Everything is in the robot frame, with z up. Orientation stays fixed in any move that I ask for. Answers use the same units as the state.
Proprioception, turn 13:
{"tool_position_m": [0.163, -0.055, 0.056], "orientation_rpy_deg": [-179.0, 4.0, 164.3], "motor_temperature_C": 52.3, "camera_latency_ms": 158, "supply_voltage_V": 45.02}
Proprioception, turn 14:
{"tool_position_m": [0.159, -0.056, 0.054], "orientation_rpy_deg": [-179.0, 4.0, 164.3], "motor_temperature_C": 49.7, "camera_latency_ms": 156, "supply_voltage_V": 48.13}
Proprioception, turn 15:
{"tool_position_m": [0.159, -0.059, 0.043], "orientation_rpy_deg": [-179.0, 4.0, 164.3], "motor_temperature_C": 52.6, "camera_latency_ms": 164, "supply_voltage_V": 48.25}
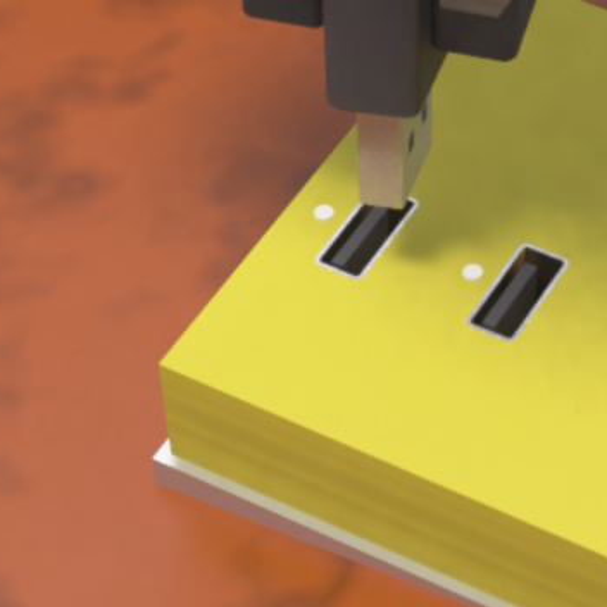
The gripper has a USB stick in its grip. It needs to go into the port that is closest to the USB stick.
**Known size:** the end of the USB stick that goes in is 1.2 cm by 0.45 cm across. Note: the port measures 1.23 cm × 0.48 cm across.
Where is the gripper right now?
[0.159, -0.059, 0.043]
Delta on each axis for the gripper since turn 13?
[-0.004, -0.004, -0.013]
